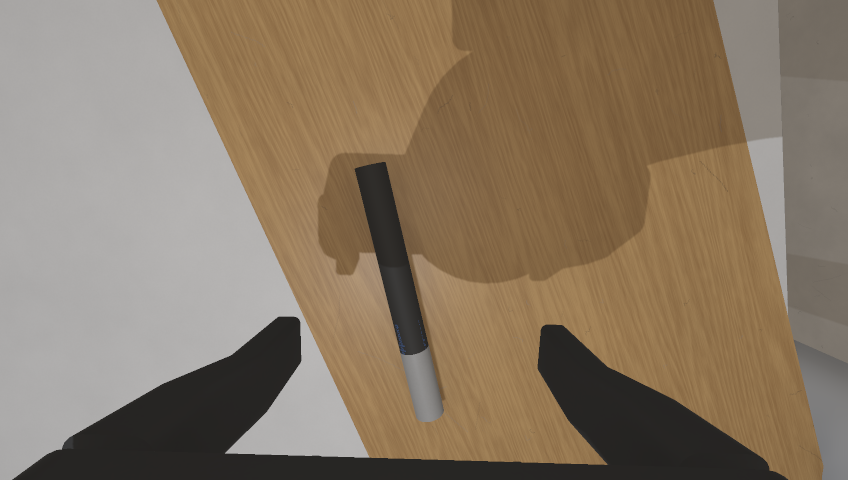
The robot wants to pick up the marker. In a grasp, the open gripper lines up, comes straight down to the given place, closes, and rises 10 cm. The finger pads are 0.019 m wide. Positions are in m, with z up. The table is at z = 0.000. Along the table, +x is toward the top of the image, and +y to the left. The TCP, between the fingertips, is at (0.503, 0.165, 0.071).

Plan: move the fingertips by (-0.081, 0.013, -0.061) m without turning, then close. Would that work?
No.

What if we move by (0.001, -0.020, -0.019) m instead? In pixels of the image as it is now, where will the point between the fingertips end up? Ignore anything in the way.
(467, 321)

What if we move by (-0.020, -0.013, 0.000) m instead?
(455, 396)

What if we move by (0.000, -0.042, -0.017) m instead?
(524, 325)

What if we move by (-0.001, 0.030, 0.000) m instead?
(338, 348)
